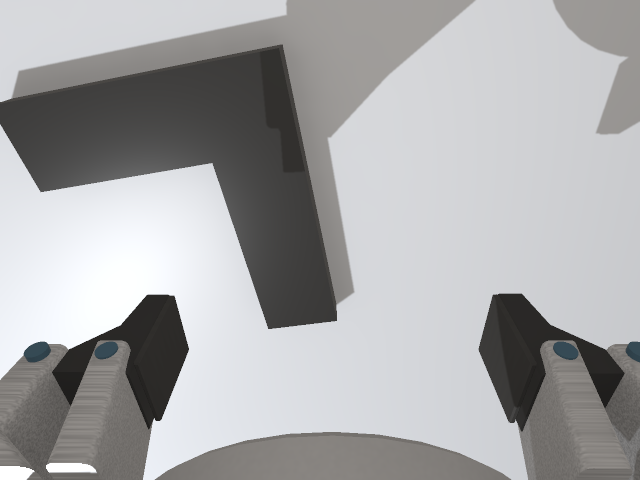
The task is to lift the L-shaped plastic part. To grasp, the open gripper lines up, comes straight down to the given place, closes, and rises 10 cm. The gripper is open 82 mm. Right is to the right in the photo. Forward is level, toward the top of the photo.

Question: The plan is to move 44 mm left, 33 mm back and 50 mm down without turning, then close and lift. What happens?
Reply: A finger hits the L-shaped plastic part on the way in.

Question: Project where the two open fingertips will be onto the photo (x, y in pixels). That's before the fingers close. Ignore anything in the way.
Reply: (129, 297) and (322, 296)

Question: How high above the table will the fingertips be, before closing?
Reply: 5 mm
